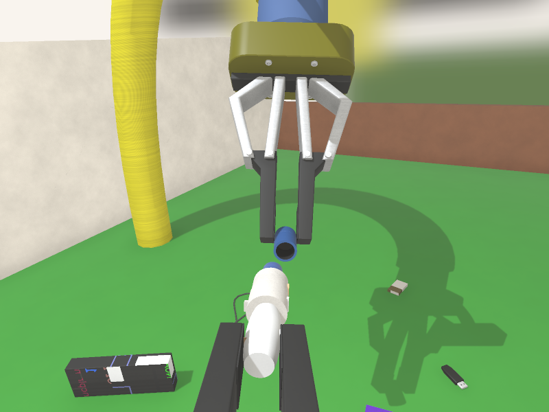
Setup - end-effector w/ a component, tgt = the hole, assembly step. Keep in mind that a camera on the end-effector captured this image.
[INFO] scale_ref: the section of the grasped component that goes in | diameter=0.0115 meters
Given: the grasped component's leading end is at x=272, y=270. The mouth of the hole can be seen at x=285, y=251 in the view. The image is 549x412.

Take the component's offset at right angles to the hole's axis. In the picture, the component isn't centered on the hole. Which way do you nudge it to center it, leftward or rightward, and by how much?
Rightward, 7 mm
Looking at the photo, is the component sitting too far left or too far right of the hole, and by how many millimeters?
Too far left, 7 mm
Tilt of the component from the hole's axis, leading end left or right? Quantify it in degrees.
right, 2°
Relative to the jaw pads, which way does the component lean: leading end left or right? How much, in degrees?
right, 3°
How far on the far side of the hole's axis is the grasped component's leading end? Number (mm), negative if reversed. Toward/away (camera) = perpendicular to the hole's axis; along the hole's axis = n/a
-1
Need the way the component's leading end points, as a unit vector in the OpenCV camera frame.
[0.07, -0.31, 0.95]
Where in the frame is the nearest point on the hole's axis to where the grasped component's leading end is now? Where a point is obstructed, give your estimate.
x=284, y=271
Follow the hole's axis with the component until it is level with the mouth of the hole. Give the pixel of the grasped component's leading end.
x=274, y=249
